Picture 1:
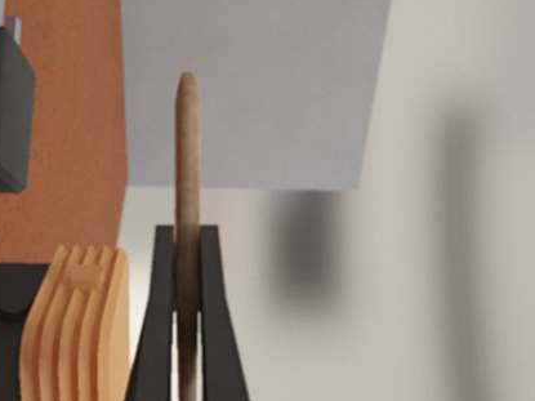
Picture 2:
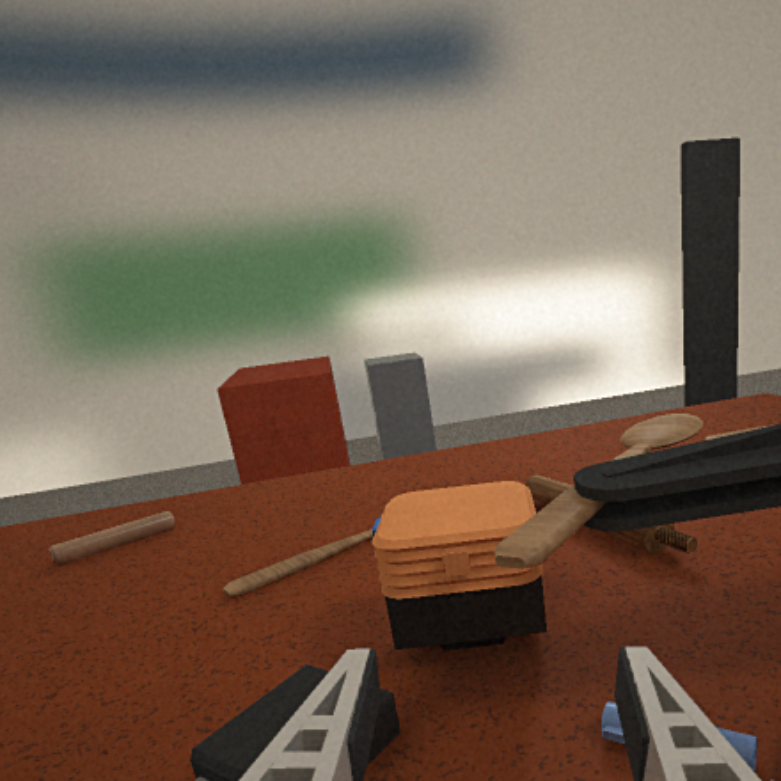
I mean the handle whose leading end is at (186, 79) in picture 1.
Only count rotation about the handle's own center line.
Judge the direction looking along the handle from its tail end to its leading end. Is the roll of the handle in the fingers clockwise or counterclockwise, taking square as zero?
clockwise
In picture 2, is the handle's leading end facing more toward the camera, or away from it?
toward
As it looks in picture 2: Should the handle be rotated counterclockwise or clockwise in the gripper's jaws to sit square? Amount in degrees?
clockwise, 4 degrees
